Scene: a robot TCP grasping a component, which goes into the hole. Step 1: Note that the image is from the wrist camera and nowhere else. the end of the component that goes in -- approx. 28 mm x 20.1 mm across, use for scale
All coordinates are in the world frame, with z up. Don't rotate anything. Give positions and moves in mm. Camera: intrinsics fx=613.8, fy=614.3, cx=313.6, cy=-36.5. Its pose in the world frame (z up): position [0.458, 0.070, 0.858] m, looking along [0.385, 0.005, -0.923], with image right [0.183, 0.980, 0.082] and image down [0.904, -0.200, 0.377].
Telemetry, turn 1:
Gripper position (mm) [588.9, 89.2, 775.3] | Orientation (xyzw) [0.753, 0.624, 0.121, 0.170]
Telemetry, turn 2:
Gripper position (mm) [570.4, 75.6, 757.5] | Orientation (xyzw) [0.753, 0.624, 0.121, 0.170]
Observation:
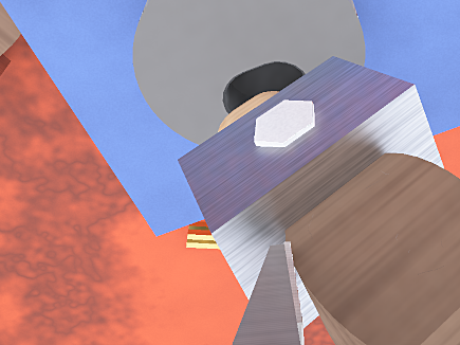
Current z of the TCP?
757.5 mm

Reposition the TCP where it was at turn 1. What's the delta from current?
[18.5, 13.6, 17.8]

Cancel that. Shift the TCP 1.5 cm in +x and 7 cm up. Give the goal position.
[585.4, 75.6, 827.5]

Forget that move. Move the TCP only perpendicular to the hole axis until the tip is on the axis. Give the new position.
[579.7, 77.5, 757.5]

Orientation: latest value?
[0.753, 0.624, 0.121, 0.170]
